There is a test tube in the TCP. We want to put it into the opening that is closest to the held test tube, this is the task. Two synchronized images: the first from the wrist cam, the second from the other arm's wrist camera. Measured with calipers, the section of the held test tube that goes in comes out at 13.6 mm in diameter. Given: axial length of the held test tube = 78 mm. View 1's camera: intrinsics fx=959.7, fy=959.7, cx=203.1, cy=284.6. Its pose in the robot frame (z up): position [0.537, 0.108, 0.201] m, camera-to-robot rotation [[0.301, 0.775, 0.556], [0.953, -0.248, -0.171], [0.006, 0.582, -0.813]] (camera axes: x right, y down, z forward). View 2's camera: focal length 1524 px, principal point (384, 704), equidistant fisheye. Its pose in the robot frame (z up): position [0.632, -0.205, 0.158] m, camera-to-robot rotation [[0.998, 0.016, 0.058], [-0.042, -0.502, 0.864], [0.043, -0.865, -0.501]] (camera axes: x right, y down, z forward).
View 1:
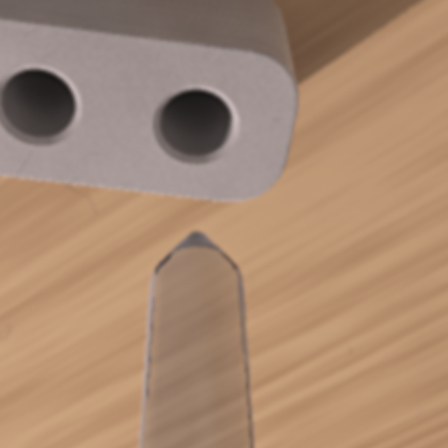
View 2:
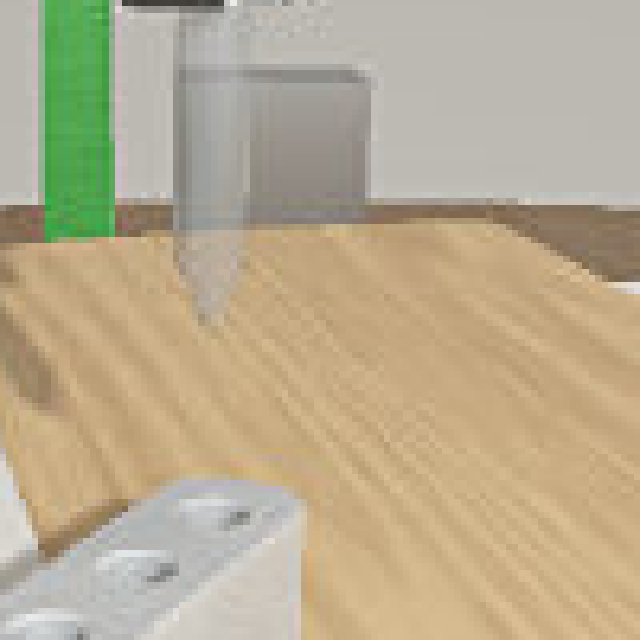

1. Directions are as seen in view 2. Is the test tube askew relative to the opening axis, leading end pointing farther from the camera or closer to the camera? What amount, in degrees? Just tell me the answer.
0 deg

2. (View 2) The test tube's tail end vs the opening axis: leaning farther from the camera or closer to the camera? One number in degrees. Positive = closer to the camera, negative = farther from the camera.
0
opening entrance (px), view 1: (196, 126)
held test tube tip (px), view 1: (196, 240)
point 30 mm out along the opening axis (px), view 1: (196, 207)
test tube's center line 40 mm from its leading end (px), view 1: (196, 418)
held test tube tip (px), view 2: (211, 324)
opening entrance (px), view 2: (211, 512)
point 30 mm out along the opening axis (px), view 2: (211, 372)
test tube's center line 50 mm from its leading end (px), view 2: (213, 70)
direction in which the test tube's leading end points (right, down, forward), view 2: [-0.04, 0.86, 0.50]
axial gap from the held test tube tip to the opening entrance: 40.0 mm
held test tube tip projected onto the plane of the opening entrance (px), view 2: (211, 511)
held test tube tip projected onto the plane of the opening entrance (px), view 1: (196, 125)
